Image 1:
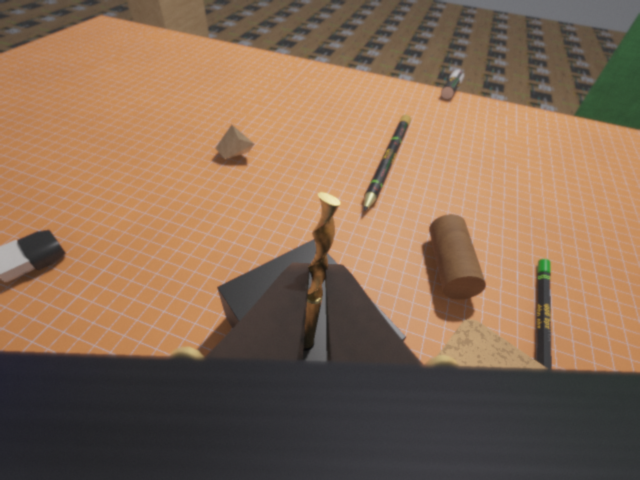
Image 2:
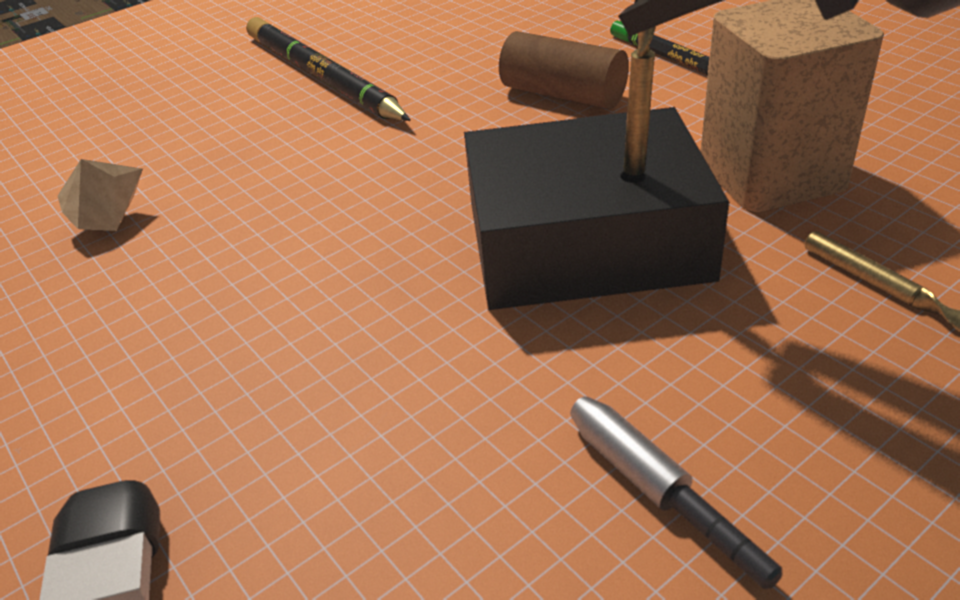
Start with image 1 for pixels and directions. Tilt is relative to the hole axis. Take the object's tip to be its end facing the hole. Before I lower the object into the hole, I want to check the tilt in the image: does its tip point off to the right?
No

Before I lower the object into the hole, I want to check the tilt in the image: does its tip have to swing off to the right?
Yes
